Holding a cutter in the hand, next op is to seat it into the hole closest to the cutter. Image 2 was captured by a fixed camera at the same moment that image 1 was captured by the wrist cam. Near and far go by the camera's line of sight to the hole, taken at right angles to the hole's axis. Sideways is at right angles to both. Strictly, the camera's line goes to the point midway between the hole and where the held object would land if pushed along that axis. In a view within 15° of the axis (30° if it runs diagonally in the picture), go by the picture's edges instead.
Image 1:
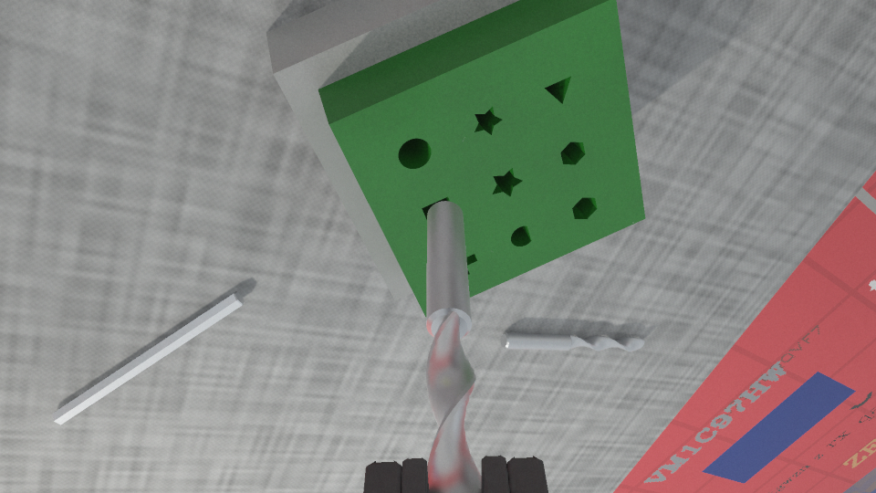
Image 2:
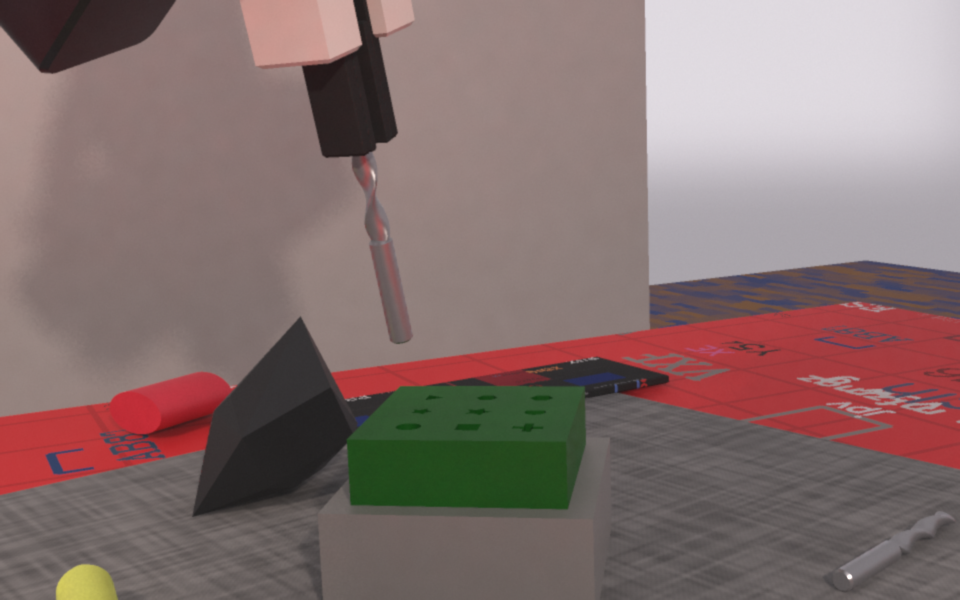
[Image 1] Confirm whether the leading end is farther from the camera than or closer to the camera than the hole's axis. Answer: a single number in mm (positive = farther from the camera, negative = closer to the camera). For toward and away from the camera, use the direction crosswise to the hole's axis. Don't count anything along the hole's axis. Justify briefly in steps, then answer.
Image 1: leading end at [445, 214], hole at [414, 153]
Image 2: leading end at [401, 339], hole at [408, 426]
Let g be the gap along the axis, d the offset away from image 1's camera, and s the offset to the right in image 1
s ≈ -0.2 mm
In image 1 it looks 10.8 mm out along the axis: 0.51 g + 0.86 d = 10.8
In image 2 it looks 21.4 mm out along the axis: 0.97 g - 0.04 d + 0.26 s = 21.4
Solving: g = 22.1 mm, d = -0.5 mm
Final answer: -0.5
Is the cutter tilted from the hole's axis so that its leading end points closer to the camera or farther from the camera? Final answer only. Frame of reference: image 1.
farther
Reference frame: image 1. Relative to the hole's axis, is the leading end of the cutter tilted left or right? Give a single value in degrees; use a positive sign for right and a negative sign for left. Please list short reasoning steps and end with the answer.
Leading end at [445, 214]
30 mm back along its center line: [449, 347]
If it were straight, that would be at [512, 343]
The difference has a component of 56.6 px left
At about 8.16 px/mm, that's 56.6 / 8.16 = 6.9 mm
Its back end leans asin(6.9 / 30) = 13° that way, so its leading end points right
Final answer: 13
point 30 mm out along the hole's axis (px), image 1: [461, 243]
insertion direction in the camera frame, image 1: [-0.27, -0.57, 0.78]
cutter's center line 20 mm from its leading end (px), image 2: [385, 264]
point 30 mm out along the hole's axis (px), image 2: [402, 308]
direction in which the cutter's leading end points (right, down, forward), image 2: [0.17, 0.91, 0.37]
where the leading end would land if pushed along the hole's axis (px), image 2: [406, 426]
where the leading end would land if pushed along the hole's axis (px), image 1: [412, 152]
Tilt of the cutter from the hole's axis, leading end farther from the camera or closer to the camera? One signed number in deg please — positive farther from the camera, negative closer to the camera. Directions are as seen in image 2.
12
